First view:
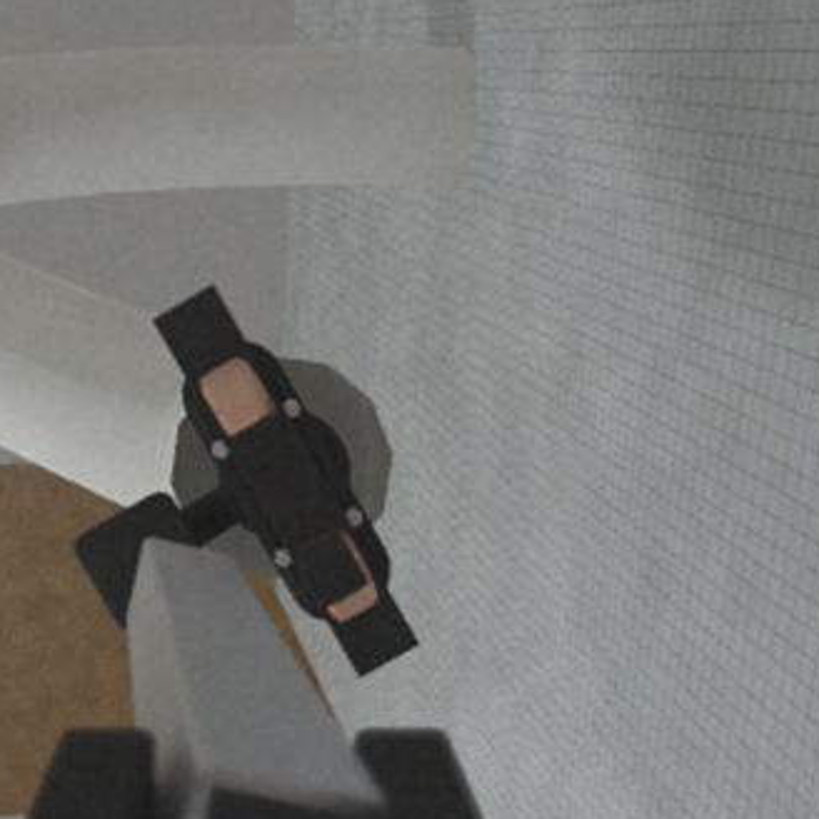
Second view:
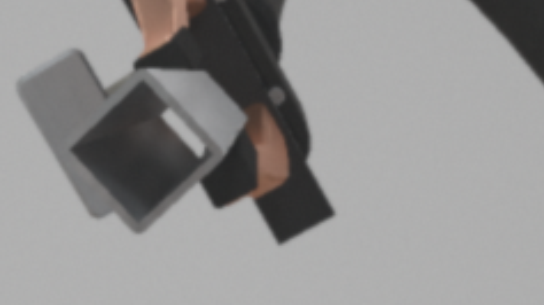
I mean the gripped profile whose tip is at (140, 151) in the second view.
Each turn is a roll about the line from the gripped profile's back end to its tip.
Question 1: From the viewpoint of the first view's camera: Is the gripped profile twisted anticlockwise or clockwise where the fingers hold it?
clockwise
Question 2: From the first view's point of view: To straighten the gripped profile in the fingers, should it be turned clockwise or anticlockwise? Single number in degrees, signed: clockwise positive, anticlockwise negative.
-13
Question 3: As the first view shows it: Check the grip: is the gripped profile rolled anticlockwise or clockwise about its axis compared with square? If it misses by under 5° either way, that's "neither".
clockwise
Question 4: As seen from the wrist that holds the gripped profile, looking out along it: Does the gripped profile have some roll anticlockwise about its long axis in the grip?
no
